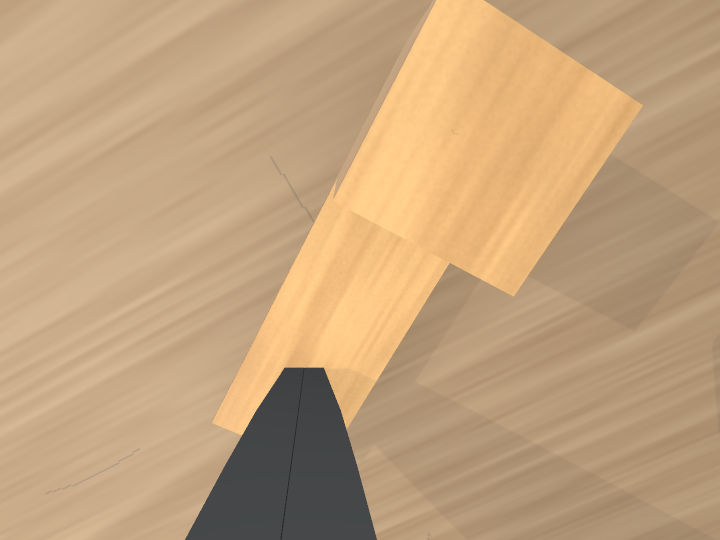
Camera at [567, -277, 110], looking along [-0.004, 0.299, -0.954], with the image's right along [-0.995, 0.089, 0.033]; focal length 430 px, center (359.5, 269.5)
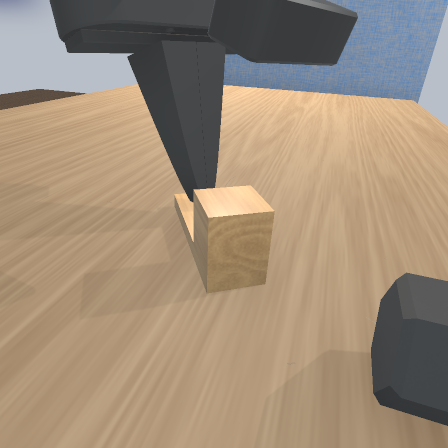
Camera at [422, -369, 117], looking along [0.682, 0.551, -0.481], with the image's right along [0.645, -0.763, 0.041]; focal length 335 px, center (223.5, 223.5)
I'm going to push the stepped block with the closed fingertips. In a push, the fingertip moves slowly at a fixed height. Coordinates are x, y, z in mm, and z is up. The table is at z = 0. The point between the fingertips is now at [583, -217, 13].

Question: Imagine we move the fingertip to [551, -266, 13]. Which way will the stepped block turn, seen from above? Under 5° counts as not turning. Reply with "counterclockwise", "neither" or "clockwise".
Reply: neither

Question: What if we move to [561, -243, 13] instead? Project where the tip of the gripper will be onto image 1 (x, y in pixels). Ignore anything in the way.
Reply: [383, 284]

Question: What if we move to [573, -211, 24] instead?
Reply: [345, 430]
